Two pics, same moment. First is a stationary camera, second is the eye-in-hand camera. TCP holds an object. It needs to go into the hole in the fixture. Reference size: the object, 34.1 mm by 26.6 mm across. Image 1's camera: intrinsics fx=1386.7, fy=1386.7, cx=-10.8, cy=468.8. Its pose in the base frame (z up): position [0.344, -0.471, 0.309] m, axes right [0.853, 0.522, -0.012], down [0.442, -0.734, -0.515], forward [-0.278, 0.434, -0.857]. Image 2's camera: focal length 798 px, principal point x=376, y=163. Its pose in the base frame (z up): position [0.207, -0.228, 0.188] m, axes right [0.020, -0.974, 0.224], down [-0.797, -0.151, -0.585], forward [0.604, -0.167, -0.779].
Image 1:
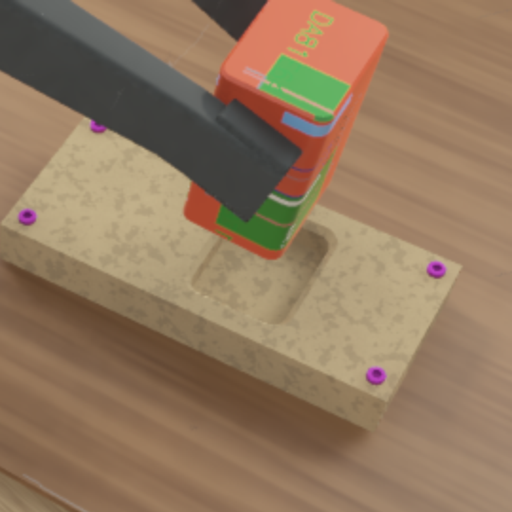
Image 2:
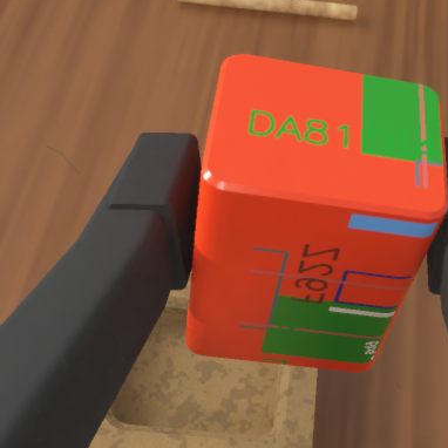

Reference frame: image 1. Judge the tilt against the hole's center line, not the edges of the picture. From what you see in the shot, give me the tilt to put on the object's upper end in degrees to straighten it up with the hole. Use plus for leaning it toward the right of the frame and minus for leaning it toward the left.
-4°
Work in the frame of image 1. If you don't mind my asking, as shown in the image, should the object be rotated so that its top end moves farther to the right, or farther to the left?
Its top end should move 4° farther to the left.
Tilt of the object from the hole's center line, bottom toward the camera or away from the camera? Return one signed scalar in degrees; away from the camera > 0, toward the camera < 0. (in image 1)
+1
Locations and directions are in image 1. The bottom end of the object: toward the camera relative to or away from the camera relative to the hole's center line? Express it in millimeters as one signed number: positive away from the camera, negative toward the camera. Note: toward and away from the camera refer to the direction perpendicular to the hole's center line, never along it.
-12.8
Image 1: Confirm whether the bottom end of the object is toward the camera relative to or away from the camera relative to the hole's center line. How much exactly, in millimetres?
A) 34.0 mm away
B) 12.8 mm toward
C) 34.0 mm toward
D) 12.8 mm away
B
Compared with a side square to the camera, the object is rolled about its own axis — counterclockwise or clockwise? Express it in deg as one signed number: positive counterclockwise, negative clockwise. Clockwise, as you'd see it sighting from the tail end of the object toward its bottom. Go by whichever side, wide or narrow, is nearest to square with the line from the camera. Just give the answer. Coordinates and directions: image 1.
-12
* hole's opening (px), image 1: x=261, y=259
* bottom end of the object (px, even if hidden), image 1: x=257, y=195
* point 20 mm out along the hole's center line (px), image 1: x=273, y=209
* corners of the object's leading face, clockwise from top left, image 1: x=241, y=131, x=331, y=175, x=274, y=263, x=181, y=216
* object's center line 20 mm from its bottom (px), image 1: x=276, y=139
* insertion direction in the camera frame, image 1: [0.01, 0.52, 0.86]
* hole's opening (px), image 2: x=202, y=365
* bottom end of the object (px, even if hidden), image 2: x=285, y=300
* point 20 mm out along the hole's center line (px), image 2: x=208, y=326
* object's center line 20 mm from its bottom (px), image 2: x=302, y=240
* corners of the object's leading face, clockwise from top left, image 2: x=207, y=234, x=371, y=256, x=370, y=372, x=186, y=352
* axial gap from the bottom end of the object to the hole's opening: 37.6 mm
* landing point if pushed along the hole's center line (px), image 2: x=263, y=376
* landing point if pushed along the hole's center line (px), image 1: x=235, y=291
